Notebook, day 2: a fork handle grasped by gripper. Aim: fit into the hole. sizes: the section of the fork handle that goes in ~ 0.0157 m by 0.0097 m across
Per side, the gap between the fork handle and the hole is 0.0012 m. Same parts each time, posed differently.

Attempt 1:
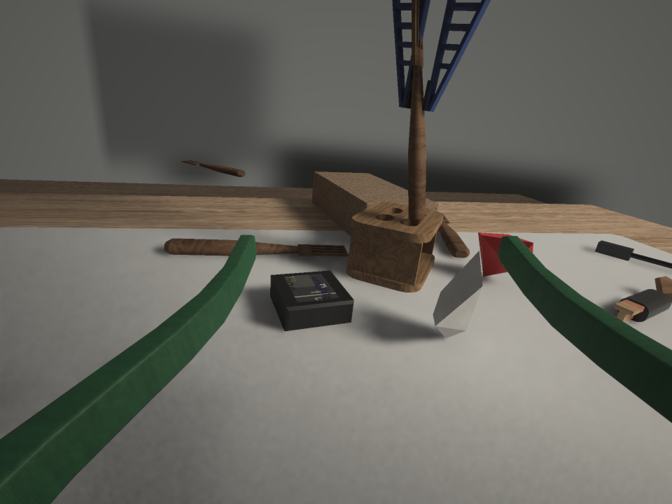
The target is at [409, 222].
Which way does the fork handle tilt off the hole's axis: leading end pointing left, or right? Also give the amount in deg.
9° right
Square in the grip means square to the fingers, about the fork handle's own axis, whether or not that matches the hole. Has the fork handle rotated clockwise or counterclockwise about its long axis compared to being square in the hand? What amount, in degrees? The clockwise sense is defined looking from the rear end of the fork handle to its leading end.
5° counterclockwise
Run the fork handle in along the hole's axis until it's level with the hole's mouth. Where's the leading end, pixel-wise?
[416, 223]

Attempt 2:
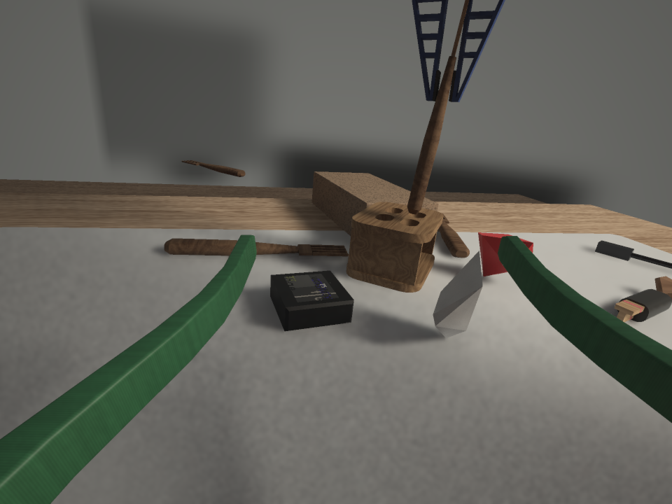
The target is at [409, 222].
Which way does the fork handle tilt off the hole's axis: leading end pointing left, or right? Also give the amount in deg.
4° left
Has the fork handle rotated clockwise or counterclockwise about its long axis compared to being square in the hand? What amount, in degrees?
8° counterclockwise
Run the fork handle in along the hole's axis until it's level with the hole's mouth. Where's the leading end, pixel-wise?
[411, 220]

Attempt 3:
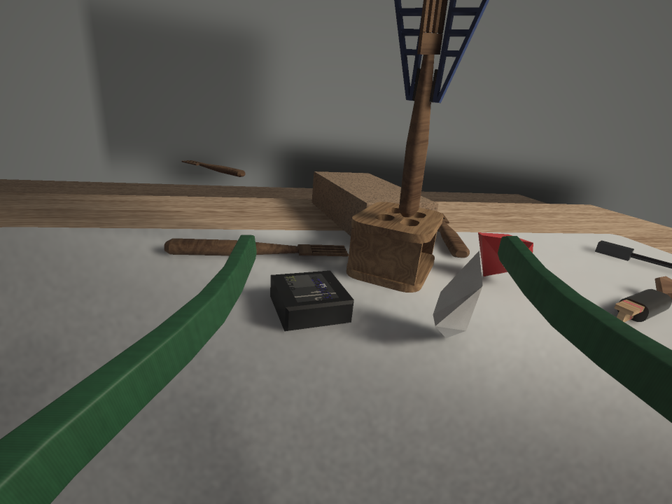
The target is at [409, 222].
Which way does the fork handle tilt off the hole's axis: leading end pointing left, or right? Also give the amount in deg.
2° right
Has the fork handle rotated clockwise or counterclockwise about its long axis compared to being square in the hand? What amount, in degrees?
24° clockwise
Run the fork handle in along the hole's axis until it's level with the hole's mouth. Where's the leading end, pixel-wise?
[406, 221]

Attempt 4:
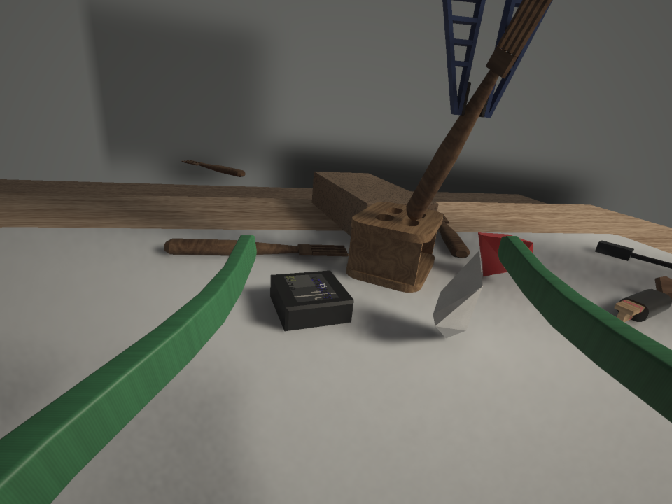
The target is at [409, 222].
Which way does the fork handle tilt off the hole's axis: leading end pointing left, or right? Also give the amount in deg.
18° left
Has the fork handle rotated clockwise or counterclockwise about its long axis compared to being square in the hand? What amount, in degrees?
9° counterclockwise
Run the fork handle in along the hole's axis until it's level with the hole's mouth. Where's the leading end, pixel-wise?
[410, 221]

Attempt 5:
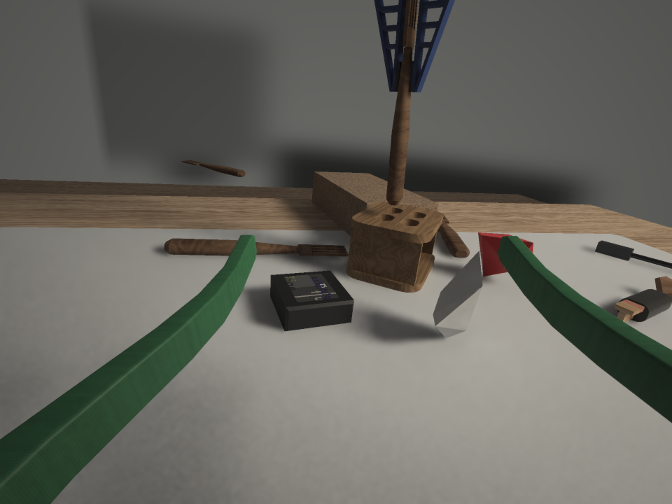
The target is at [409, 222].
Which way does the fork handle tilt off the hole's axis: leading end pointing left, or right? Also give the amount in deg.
3° right
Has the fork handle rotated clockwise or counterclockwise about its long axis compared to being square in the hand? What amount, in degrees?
10° counterclockwise
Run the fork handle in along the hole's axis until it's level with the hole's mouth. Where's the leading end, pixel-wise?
[391, 216]

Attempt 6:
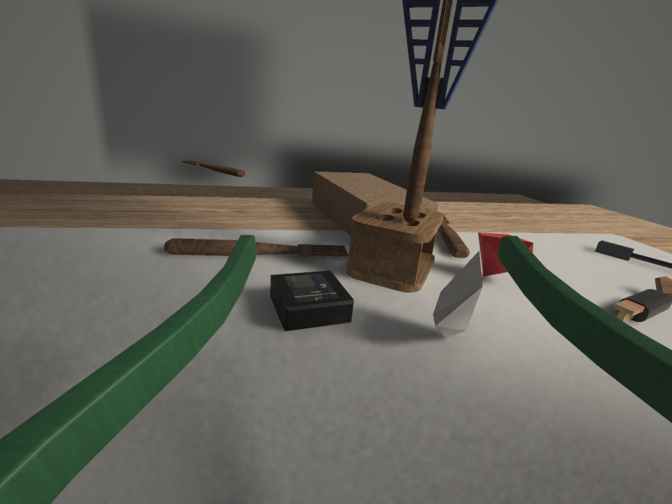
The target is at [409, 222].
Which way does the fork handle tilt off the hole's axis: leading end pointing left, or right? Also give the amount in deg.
0°
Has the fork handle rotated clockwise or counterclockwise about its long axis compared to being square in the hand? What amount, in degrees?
0°
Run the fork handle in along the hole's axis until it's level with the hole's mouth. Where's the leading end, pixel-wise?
[409, 222]
